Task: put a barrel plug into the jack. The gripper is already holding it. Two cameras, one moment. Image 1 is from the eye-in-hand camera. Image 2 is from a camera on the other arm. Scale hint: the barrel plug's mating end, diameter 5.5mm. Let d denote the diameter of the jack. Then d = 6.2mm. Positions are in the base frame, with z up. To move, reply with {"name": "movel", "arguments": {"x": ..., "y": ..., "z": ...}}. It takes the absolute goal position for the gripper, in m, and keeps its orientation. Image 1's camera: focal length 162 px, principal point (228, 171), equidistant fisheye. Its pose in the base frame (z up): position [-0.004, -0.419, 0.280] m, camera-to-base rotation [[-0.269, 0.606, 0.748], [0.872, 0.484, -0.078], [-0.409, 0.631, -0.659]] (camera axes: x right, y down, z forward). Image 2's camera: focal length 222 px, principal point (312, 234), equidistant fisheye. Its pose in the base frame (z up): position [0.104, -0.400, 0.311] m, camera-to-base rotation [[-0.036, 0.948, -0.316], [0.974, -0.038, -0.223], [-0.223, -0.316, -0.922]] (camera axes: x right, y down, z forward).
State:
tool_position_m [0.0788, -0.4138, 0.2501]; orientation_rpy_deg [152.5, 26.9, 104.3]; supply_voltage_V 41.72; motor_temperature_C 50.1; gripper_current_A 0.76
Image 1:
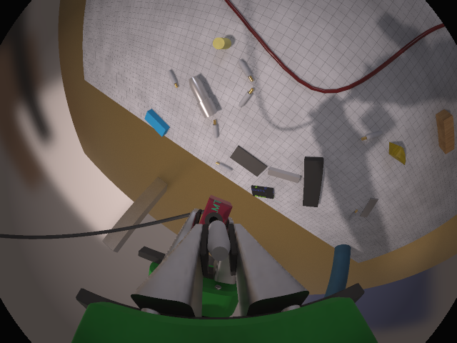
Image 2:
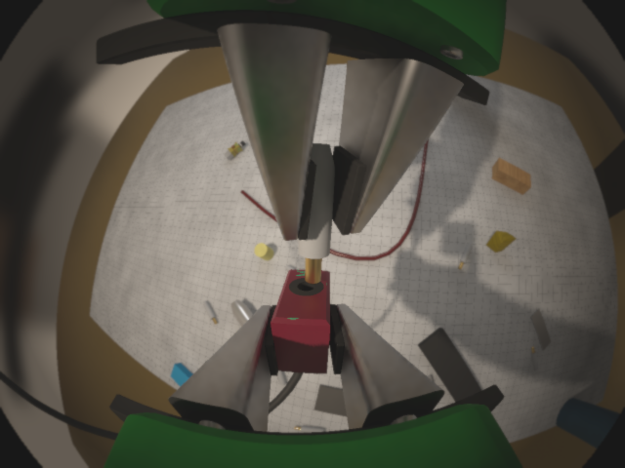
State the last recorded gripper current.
0.76 A
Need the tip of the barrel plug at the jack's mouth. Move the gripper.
{"name": "movel", "arguments": {"x": 0.0804, "y": -0.4163, "z": 0.2489}}
